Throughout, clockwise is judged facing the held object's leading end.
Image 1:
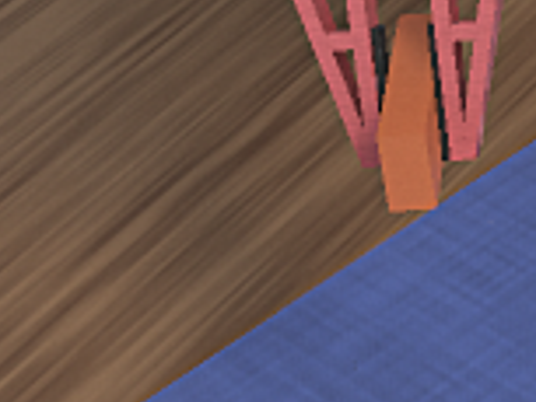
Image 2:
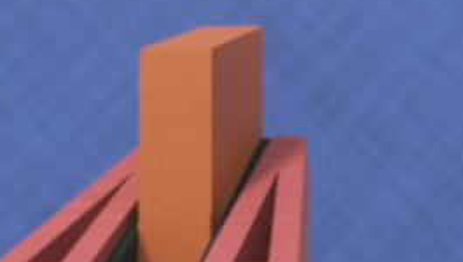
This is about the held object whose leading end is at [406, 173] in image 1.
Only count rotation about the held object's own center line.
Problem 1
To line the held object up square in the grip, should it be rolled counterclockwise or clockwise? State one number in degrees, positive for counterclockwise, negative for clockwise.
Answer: +2
